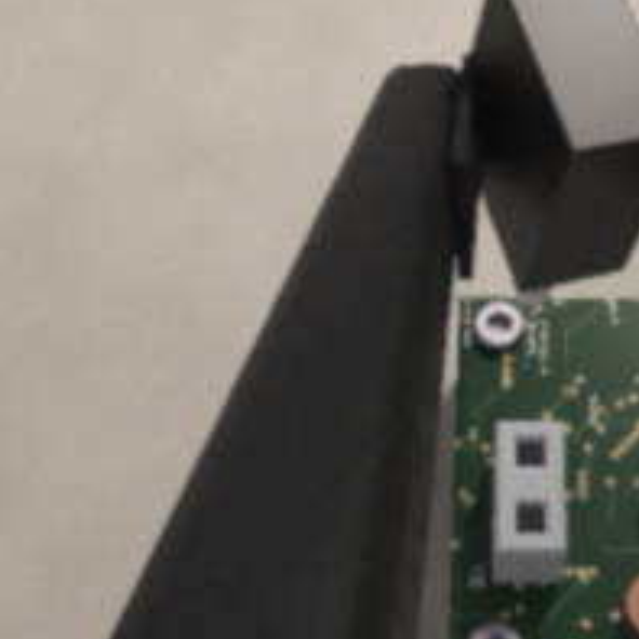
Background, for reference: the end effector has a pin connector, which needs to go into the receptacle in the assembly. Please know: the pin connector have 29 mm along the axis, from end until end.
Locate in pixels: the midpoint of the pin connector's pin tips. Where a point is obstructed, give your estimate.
[514, 251]
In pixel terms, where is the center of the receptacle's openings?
[530, 484]
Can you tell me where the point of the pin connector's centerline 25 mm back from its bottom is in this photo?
[578, 77]
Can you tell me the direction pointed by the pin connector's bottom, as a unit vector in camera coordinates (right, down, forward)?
[-0.22, 0.61, 0.76]
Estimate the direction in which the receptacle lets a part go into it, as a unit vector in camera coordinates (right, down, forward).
[-0.07, 0.62, 0.78]
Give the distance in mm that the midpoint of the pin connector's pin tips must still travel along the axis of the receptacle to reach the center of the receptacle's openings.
58.3 mm
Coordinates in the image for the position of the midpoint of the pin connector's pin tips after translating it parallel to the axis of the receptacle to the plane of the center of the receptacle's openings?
[496, 511]
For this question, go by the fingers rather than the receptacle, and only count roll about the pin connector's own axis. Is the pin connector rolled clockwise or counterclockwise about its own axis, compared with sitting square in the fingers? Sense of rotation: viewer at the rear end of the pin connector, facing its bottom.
Counterclockwise
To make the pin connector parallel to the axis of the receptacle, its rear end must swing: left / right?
Left
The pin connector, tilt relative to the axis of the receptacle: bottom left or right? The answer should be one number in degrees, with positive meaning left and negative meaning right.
9
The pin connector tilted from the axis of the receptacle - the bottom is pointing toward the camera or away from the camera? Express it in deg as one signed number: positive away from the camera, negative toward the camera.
-1
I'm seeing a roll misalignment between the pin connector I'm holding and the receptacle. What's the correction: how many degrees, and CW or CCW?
19° CW
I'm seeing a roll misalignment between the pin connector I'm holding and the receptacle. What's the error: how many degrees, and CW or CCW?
19° CCW
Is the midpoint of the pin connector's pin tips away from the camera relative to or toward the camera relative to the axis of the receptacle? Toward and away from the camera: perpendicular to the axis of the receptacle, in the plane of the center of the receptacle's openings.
Toward
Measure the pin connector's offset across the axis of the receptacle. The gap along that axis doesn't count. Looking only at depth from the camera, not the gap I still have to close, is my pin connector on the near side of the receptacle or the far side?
It's on the near side.
